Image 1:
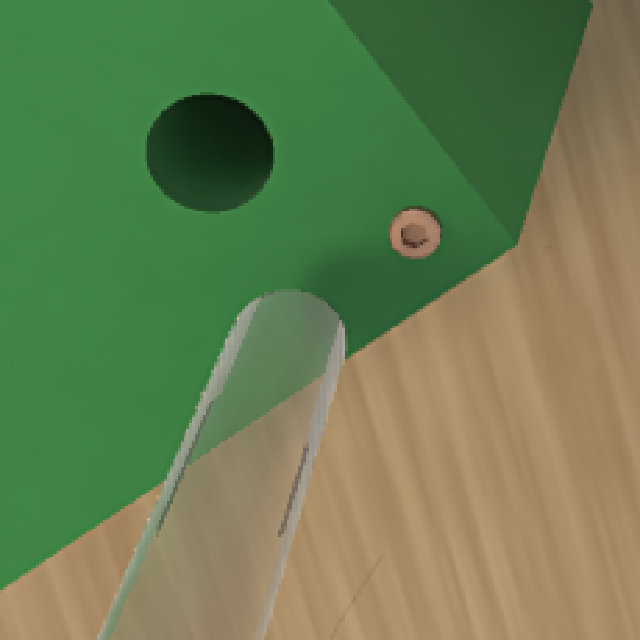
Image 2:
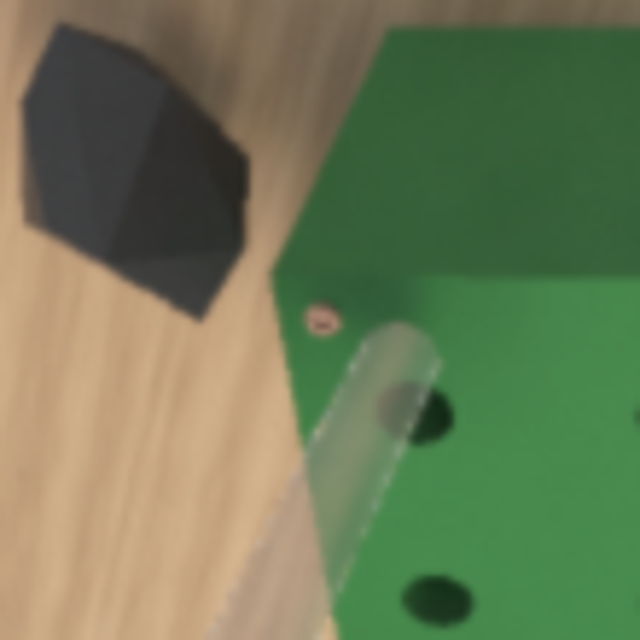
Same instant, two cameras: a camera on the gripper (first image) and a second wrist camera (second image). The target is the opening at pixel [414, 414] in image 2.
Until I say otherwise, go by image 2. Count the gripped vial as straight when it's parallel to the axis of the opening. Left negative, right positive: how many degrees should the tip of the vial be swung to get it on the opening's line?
-6°

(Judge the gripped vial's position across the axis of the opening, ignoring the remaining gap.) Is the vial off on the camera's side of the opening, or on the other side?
the camera's side

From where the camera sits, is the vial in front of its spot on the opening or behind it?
in front

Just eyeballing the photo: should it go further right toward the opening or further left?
It should go further right.

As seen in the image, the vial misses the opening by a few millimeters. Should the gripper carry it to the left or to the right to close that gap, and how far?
To the right, 3.2 mm
